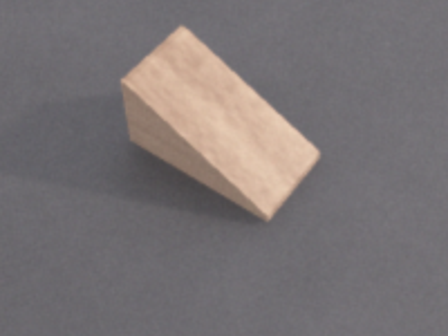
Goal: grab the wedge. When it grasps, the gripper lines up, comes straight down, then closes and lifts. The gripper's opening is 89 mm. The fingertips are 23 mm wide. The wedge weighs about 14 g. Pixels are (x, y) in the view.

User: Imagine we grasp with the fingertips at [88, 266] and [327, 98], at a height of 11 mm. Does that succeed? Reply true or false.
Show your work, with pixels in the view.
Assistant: Way in: clear.
The fingers overlap it by 6 mm from their tips.
Width at the pads: 27 mm
Once gripped, the pads press on it head-on.
Weight: about 14 g
Center of mass: [204, 119], 13 mm horizontally from the middle of where it's gripped
The pads can hold that.
Answer: true
